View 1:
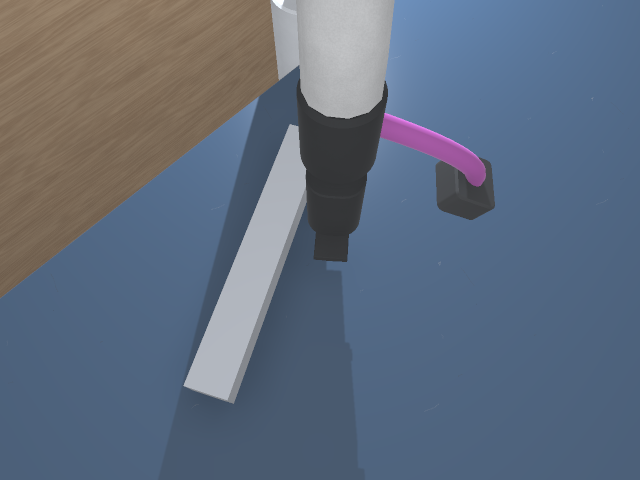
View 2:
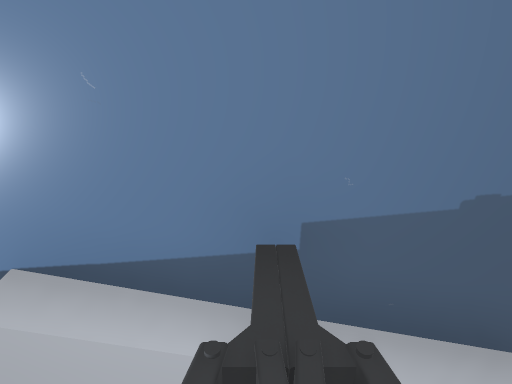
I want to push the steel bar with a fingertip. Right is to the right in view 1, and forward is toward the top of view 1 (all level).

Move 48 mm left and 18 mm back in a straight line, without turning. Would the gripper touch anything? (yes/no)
yes
